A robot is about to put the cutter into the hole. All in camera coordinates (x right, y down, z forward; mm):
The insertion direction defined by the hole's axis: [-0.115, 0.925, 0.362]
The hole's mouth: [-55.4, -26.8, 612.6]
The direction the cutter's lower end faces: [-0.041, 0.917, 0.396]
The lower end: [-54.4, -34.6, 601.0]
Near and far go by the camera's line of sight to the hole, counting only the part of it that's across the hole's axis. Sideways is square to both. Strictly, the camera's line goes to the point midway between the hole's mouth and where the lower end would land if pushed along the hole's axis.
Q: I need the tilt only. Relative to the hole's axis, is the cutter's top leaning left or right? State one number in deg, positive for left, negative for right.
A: 4.3
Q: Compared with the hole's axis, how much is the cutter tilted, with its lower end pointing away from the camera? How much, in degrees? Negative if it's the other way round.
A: 1.8
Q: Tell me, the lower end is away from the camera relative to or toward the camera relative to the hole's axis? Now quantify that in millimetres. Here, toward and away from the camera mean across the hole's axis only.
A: Toward, 7.9 mm
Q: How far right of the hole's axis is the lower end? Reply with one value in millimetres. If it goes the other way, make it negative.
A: -0.7
